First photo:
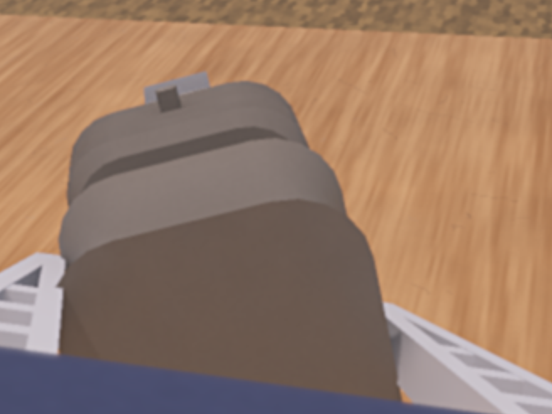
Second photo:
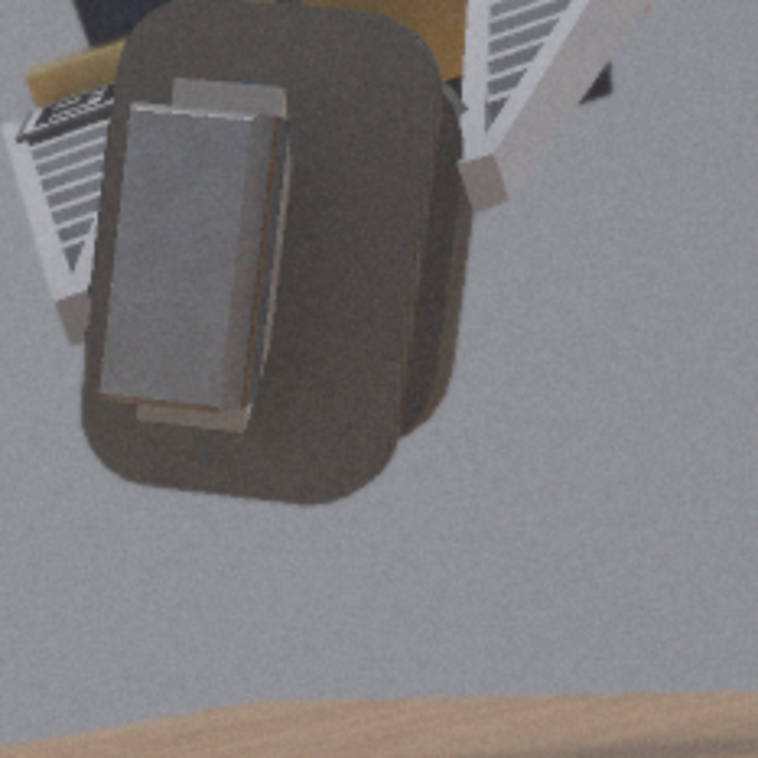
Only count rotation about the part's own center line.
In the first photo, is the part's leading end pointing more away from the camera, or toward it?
Away
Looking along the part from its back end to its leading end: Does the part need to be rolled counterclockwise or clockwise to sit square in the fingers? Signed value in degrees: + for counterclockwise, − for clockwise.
-24
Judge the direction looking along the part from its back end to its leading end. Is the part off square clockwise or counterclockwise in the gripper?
Counterclockwise
